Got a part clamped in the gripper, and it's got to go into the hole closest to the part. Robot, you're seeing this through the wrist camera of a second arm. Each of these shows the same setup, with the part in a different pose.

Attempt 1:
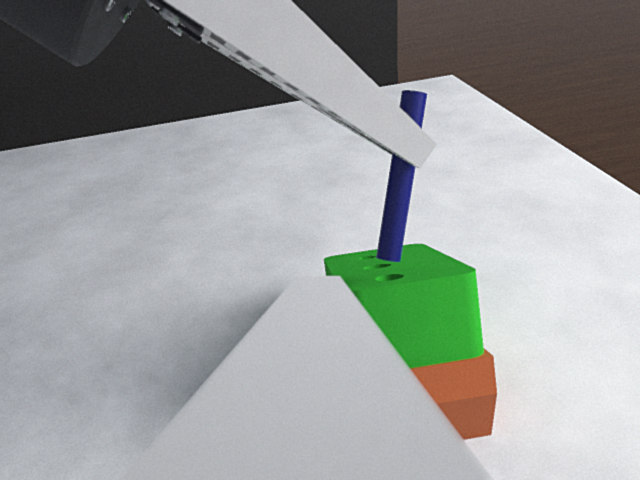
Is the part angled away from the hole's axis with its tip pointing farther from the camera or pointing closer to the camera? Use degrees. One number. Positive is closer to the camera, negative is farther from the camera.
2
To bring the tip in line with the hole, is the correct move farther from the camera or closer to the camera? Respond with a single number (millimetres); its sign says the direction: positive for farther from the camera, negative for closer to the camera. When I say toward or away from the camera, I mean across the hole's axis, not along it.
3.6
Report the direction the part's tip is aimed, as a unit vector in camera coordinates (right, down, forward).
[-0.14, 0.98, 0.12]

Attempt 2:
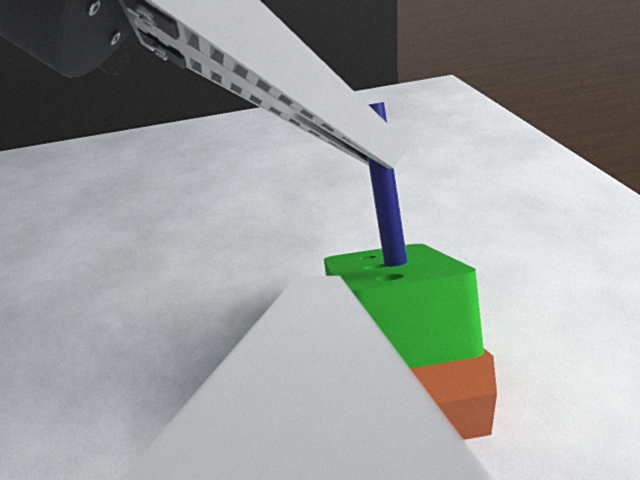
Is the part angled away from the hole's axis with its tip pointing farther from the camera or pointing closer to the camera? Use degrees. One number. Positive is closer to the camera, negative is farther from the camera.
-4
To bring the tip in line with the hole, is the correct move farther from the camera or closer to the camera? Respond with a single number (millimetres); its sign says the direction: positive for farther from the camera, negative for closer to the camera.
-4.8
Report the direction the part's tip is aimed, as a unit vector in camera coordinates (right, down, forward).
[0.17, 0.96, 0.20]

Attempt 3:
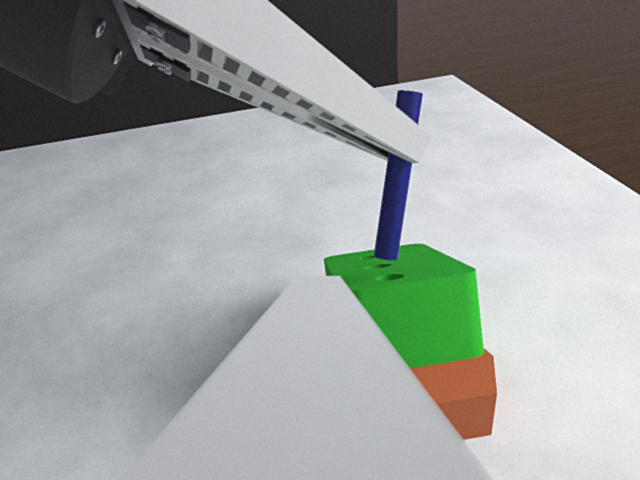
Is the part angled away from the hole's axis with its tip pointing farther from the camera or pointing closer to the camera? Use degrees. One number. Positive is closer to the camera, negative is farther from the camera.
0
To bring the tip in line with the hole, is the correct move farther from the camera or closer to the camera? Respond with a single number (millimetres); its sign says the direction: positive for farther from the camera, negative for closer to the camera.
1.2
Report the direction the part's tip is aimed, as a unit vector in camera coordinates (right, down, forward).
[-0.13, 0.98, 0.16]

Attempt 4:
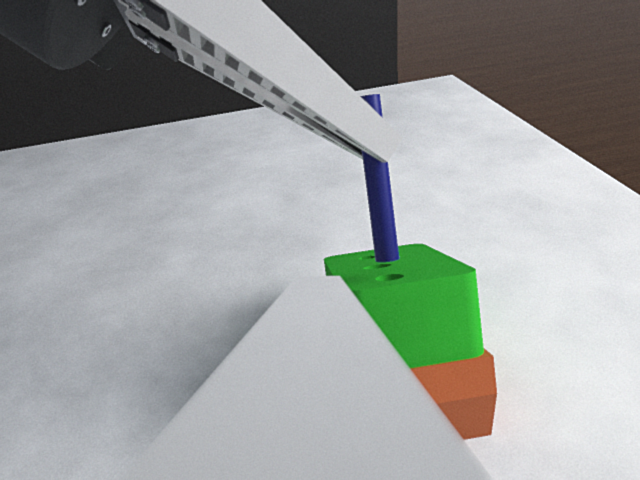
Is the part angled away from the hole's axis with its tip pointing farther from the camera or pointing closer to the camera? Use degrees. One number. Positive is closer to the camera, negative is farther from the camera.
0
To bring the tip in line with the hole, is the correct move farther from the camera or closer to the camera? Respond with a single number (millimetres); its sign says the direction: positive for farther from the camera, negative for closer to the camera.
0.0
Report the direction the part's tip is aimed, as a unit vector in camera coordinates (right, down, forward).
[0.13, 0.98, 0.13]

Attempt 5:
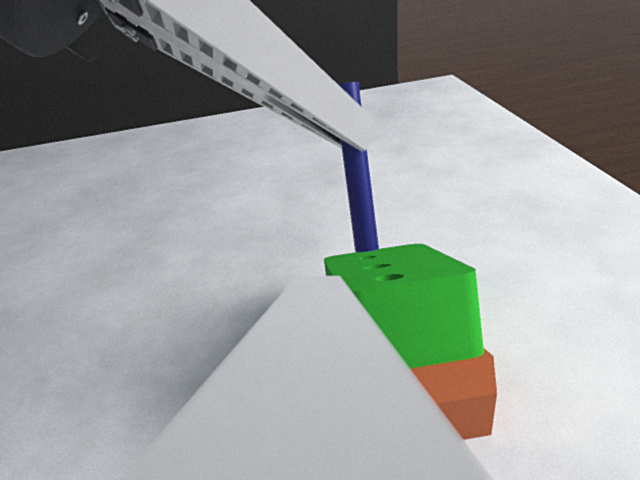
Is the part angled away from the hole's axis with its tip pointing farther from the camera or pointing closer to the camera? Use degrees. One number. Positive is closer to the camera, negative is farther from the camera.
0
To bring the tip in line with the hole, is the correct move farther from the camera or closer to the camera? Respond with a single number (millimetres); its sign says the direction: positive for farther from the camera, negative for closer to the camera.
1.5
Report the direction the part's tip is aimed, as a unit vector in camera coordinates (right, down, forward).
[0.13, 0.98, 0.13]

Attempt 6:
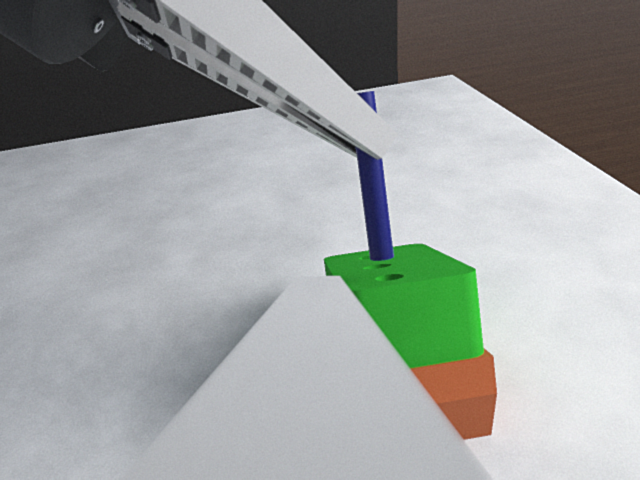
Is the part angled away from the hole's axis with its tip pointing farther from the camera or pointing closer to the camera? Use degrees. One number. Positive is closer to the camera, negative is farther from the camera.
-4
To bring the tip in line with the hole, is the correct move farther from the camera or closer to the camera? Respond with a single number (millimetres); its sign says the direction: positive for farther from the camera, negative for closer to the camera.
0.4
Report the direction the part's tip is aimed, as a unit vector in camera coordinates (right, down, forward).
[0.14, 0.97, 0.20]

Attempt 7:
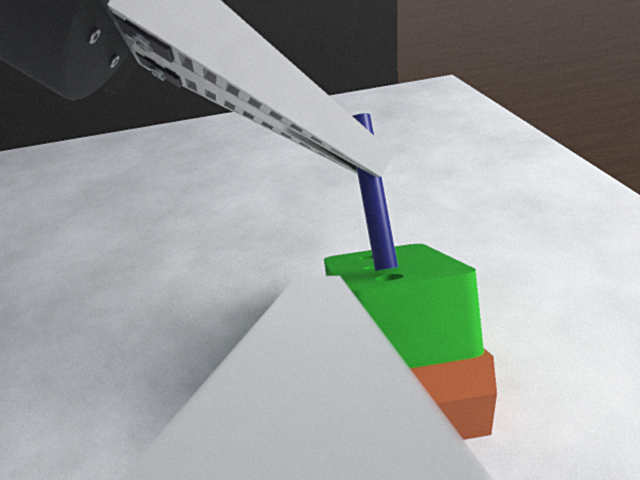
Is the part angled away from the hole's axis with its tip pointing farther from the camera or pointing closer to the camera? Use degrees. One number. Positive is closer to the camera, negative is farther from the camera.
11
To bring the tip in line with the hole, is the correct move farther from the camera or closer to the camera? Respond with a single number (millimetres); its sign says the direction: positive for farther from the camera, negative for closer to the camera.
-4.3
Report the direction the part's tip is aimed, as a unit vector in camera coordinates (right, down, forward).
[0.17, 0.98, -0.07]
